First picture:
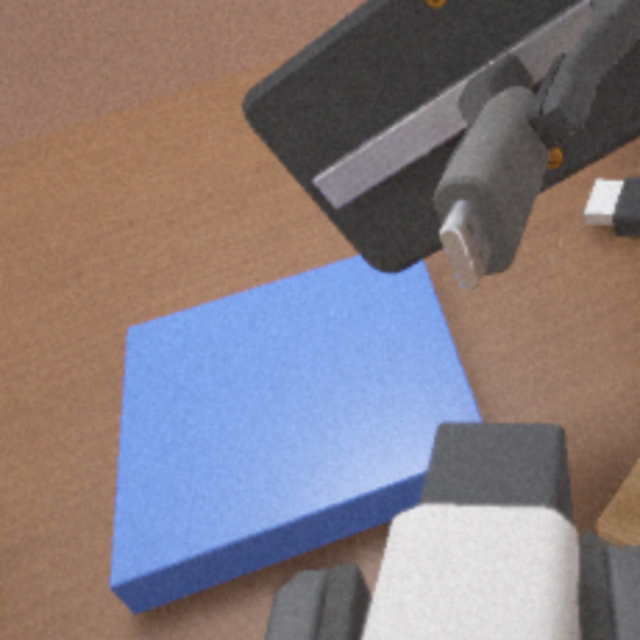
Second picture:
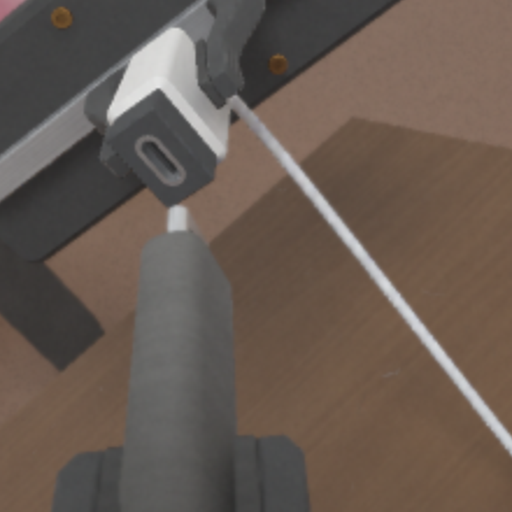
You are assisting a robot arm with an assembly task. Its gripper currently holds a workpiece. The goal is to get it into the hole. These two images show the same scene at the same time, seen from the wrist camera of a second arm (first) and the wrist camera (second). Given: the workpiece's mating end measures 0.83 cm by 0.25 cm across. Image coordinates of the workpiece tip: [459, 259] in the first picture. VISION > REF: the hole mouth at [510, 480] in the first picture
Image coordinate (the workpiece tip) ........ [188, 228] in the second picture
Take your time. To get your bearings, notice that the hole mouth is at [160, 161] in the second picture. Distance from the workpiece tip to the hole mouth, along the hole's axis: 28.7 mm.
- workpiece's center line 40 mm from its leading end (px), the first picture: [521, 125]
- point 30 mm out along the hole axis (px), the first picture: [543, 254]
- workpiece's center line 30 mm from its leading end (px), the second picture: [183, 449]
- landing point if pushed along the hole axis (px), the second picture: [204, 129]
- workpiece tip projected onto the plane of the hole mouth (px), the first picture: [404, 475]
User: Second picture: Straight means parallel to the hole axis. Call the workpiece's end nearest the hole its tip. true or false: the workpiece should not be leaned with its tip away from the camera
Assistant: false
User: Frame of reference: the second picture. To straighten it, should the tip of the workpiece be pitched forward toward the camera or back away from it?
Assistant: The tip should be pitched back away from the camera.
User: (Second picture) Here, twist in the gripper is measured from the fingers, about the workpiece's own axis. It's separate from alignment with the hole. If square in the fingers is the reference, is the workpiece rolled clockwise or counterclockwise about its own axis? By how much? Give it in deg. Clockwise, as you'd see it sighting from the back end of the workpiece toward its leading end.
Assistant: counterclockwise, 17 degrees
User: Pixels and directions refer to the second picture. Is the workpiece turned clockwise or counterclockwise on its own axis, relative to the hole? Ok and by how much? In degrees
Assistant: clockwise, 15 degrees
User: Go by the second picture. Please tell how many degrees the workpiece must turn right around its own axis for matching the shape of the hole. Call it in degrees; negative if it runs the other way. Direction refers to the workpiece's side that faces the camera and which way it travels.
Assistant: -15
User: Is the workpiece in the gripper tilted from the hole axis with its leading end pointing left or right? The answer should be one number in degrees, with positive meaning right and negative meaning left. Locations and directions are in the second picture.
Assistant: -6
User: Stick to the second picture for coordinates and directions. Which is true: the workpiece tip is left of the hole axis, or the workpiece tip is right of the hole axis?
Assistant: right
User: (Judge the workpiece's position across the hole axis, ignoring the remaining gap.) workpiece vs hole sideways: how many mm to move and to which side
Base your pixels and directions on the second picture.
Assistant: 6 mm, left
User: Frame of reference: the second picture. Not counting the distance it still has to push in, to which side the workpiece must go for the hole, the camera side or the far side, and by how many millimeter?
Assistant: To the far side, 7 mm.
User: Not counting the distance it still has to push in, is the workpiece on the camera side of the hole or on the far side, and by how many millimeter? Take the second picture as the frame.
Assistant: On the camera side, 7 mm.
